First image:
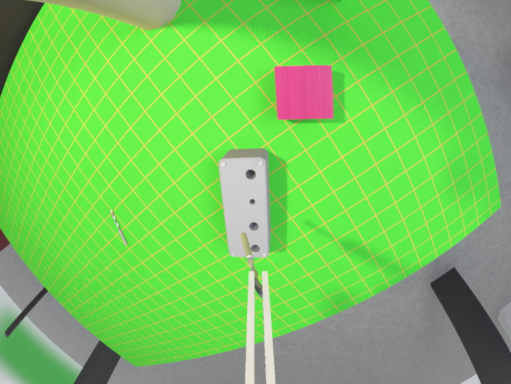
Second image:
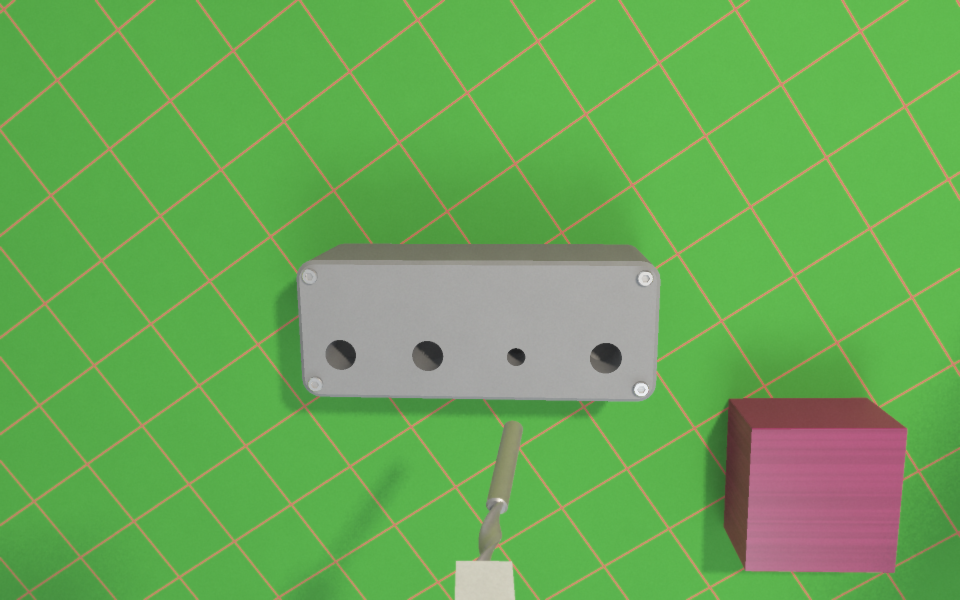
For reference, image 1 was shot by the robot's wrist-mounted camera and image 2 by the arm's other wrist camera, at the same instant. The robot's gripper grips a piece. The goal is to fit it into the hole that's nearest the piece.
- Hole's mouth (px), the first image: (252, 201)
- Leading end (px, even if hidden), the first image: (243, 234)
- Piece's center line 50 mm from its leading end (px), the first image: (255, 277)
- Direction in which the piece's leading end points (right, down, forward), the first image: [-0.22, -0.46, 0.86]
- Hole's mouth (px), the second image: (516, 357)
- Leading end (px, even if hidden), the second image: (513, 427)
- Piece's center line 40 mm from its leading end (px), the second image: (489, 541)
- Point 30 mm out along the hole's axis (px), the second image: (514, 383)
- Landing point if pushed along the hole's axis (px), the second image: (518, 357)
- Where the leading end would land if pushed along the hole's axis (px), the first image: (252, 201)

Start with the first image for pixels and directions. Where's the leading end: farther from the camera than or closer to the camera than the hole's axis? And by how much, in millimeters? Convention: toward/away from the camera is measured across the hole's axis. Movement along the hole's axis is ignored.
Closer, 0.8 mm

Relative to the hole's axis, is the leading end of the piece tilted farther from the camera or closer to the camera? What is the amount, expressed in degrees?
Closer, 1°

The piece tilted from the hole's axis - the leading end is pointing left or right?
Left

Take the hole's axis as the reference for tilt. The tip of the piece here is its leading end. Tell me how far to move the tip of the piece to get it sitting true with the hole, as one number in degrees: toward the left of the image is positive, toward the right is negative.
-19°
